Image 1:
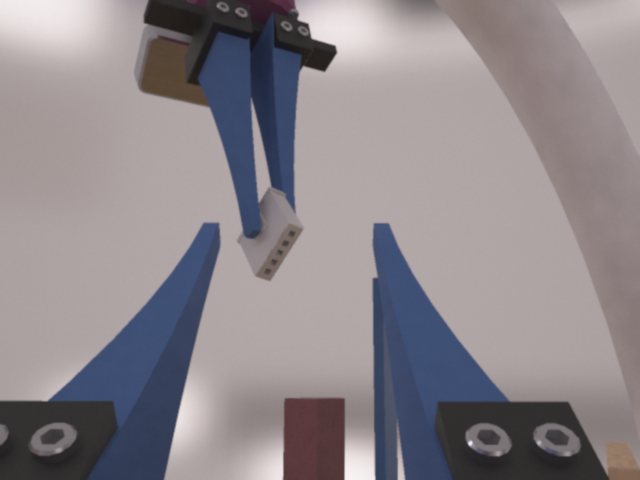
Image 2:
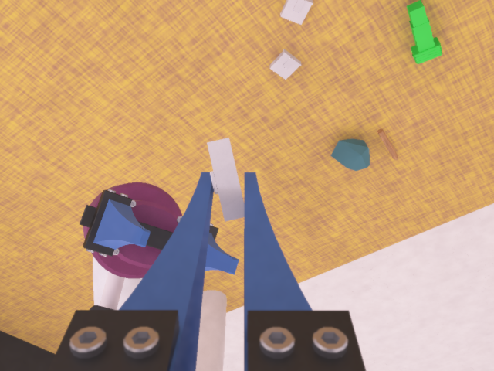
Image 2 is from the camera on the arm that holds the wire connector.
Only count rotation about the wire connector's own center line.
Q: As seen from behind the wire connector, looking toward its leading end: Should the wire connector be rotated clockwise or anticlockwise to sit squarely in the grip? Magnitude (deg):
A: Clockwise, 13.0°
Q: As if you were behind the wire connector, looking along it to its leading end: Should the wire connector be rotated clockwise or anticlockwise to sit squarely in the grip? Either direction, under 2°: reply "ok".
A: Clockwise
